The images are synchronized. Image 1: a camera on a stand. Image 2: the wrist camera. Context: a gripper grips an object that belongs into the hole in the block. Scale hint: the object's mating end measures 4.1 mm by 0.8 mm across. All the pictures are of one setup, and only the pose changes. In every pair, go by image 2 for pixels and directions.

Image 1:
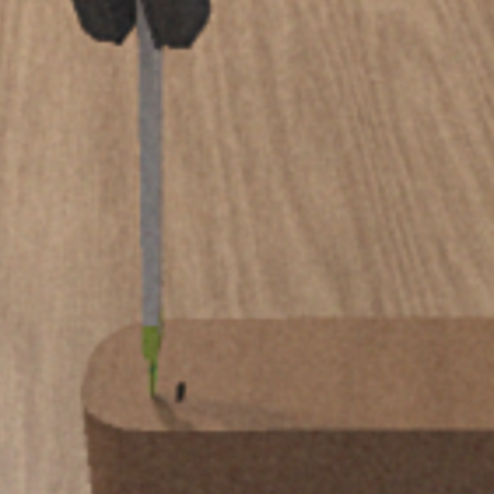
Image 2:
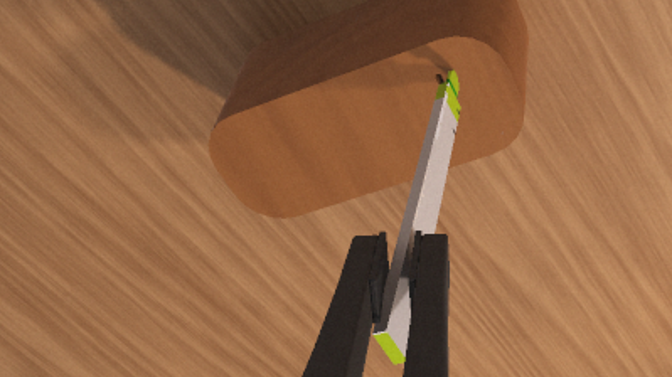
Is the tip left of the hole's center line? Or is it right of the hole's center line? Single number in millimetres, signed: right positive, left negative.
2.2
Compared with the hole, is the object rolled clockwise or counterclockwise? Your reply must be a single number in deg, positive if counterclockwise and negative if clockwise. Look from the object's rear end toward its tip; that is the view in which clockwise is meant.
1
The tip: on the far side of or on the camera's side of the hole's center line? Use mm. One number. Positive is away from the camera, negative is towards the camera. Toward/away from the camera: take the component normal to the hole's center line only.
-2.8
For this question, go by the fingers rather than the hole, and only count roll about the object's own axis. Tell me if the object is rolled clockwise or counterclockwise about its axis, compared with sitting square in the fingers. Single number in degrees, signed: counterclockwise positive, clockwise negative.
22
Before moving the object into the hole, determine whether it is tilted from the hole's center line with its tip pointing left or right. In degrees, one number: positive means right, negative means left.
2
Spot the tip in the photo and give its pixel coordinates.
(455, 73)
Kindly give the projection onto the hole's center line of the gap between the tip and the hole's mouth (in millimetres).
0.2

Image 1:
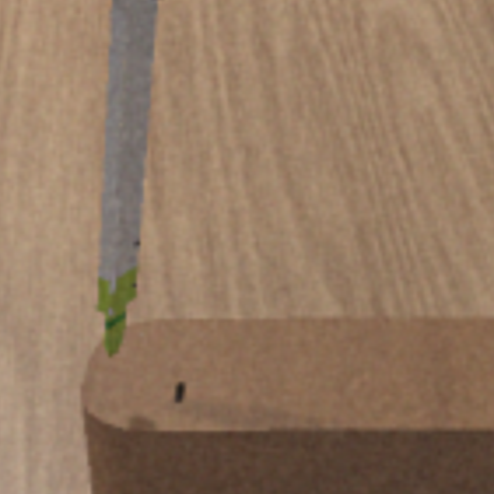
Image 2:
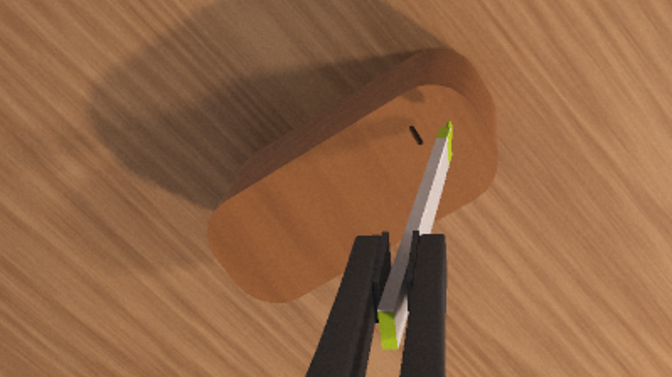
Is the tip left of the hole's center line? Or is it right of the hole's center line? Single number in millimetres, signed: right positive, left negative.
6.7
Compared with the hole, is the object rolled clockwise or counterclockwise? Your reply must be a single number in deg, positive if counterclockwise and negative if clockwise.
-29
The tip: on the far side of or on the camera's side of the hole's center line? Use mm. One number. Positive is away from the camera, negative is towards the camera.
-5.1
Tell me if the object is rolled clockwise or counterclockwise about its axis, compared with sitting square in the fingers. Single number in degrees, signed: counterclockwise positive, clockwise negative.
1
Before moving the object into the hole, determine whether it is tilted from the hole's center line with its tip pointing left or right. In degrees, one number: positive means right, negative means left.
5
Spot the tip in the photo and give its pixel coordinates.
(451, 125)
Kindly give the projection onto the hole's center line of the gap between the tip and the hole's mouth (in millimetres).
5.7

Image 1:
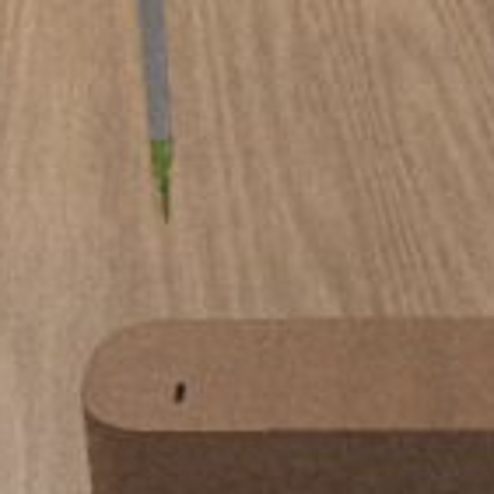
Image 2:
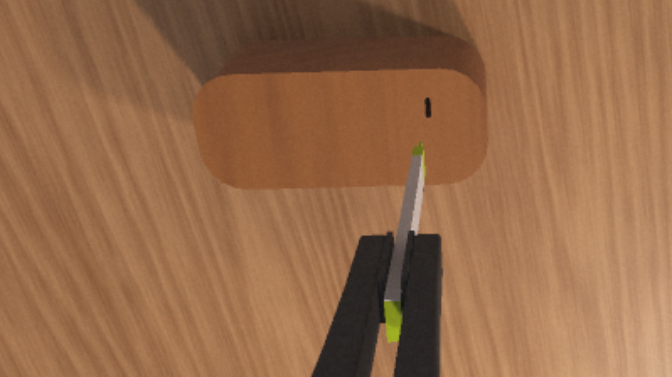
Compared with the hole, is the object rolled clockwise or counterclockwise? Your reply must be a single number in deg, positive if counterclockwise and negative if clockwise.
0
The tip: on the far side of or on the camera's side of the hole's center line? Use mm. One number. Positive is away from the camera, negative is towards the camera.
0.2
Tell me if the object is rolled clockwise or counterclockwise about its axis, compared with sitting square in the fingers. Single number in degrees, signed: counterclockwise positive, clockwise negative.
0
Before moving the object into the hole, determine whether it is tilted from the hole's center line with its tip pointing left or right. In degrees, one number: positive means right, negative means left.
0
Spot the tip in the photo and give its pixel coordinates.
(421, 147)
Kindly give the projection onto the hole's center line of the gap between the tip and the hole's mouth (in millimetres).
26.1

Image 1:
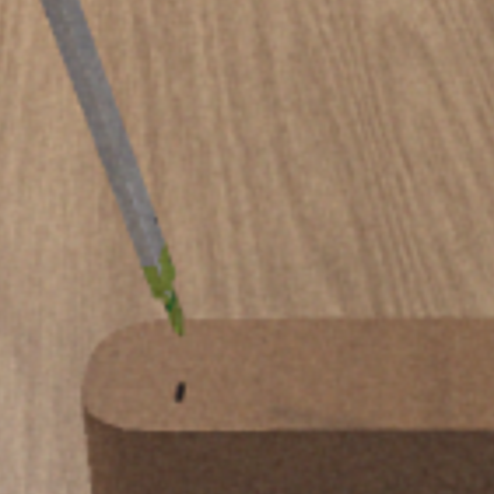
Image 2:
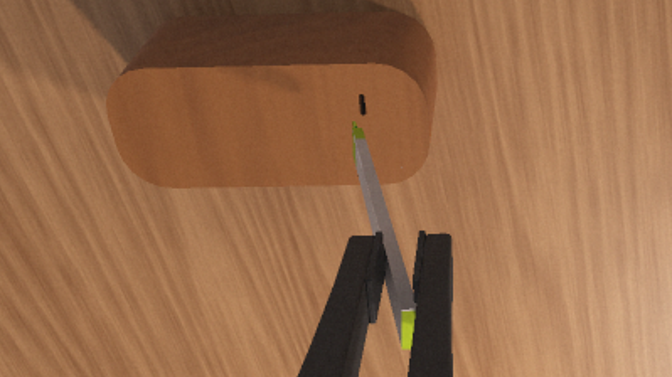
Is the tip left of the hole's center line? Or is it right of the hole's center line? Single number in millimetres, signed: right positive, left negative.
-0.5
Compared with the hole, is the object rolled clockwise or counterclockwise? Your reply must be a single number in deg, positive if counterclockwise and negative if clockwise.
-4
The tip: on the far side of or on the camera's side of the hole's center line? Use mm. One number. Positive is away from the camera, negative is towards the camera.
0.9
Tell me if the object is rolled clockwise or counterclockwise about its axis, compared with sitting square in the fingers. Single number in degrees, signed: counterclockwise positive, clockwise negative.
-4
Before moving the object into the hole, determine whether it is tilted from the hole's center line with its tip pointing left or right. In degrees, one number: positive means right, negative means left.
-12
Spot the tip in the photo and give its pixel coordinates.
(353, 126)
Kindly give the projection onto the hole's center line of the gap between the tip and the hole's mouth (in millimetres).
8.8
